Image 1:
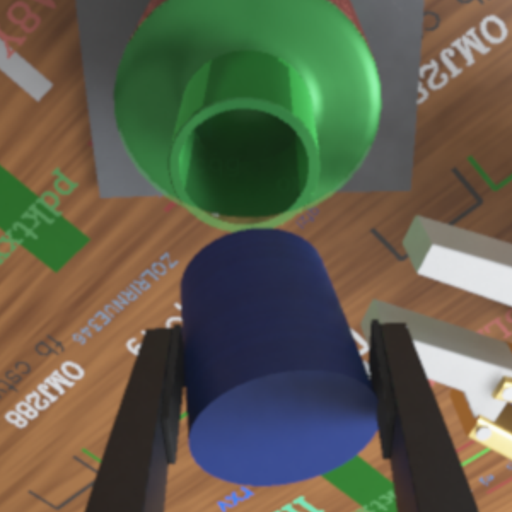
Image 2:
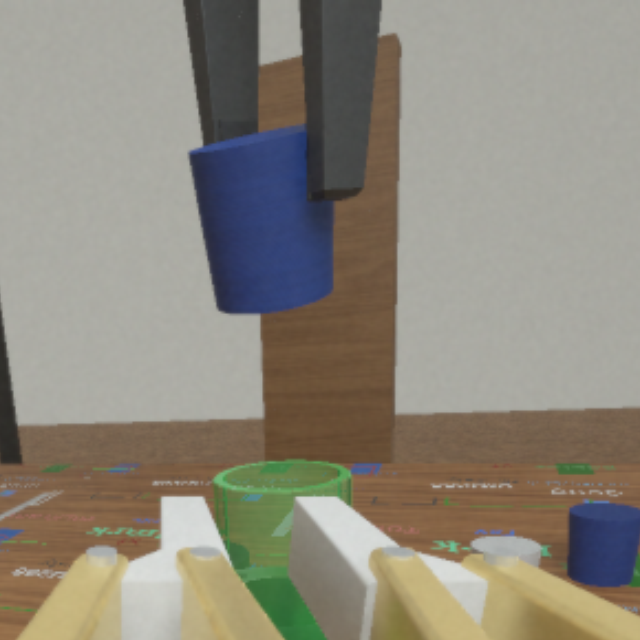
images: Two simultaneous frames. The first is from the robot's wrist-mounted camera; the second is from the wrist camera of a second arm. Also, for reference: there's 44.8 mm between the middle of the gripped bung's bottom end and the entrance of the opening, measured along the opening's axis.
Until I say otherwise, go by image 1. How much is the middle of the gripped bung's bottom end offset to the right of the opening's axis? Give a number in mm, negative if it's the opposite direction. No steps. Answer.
2.7
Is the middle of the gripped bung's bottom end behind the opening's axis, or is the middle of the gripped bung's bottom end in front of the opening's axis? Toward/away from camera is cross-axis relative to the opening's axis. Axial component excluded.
behind
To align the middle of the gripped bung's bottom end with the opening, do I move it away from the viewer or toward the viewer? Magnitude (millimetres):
2.1 mm toward
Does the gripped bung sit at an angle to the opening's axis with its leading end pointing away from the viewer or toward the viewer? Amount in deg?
9.8° toward
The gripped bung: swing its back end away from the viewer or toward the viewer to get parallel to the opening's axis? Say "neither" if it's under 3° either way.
toward
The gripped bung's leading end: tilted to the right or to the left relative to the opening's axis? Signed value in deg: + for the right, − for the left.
-9.6
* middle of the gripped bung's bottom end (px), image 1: [252, 283]
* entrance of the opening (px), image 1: [243, 168]
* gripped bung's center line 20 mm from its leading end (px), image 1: [270, 364]
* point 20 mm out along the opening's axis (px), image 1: [241, 209]
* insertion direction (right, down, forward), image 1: [-0.02, -0.62, 0.78]
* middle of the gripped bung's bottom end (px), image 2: [273, 297]
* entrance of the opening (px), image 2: [280, 474]
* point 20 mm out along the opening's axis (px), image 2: [278, 398]
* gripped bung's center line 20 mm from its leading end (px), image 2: [265, 208]
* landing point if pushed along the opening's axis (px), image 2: [279, 477]
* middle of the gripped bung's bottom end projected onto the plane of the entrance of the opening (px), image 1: [255, 176]
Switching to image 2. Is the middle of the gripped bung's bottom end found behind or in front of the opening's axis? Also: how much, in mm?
3.4 mm in front
